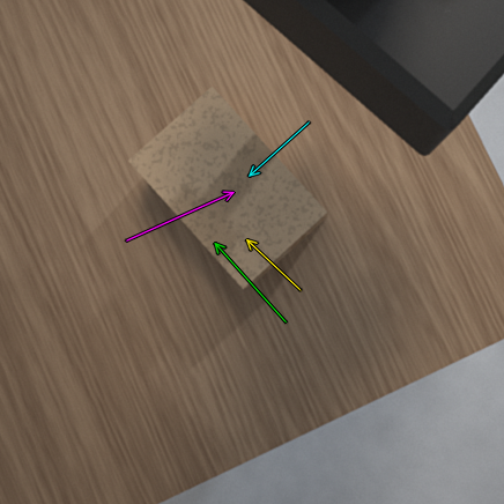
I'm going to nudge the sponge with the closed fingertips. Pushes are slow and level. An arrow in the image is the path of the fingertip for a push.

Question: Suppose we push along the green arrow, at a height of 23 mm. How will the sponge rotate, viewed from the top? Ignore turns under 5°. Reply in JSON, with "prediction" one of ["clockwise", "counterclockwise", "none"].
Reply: {"prediction": "clockwise"}
